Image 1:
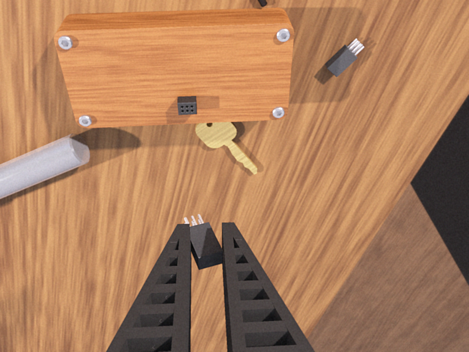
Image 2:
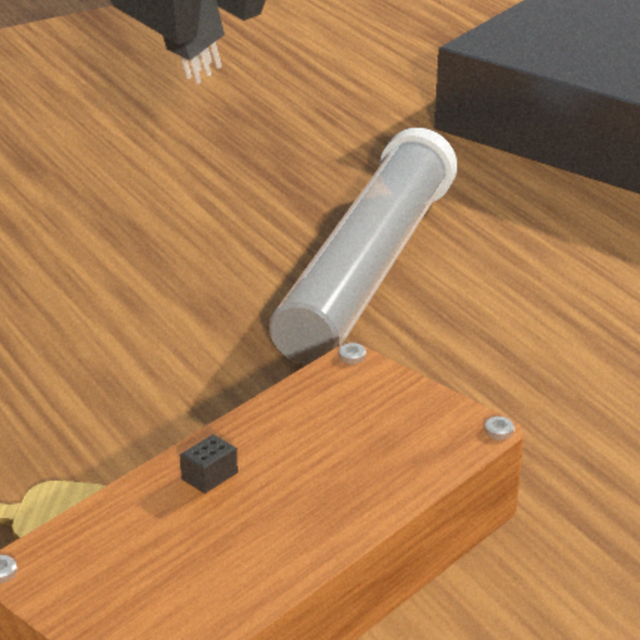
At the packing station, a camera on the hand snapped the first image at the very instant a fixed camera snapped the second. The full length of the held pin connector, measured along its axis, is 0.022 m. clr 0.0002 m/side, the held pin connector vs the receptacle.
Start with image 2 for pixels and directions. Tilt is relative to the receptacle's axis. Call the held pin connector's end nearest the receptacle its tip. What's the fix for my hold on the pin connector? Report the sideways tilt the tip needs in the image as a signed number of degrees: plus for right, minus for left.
-11°

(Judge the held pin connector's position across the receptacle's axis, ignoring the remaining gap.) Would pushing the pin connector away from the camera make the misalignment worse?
No

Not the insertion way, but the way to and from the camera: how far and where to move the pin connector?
7.2 mm farther from the camera

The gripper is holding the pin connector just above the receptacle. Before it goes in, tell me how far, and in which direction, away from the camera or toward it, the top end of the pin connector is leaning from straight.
13 degrees, toward the camera

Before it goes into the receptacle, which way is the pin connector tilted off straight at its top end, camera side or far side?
Camera side

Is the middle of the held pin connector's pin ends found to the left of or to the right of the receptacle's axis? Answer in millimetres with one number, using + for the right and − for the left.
2.2

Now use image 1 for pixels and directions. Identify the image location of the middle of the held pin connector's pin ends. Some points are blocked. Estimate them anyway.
(192, 219)

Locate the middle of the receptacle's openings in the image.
(187, 109)

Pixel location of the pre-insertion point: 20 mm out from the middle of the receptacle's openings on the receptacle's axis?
(186, 130)

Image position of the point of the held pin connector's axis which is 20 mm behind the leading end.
(209, 257)

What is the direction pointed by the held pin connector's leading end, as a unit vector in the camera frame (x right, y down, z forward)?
[-0.36, -0.56, 0.75]

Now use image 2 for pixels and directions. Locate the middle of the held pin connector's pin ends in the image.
(203, 71)

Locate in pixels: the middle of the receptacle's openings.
(208, 449)

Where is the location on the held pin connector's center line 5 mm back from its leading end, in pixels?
(197, 49)

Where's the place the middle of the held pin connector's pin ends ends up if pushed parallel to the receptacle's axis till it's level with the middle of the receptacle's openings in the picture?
(219, 469)

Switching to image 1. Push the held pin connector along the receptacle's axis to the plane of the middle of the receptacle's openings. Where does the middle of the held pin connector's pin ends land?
(192, 97)

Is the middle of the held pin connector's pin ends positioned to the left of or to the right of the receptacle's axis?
Right

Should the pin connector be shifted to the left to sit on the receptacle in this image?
Yes
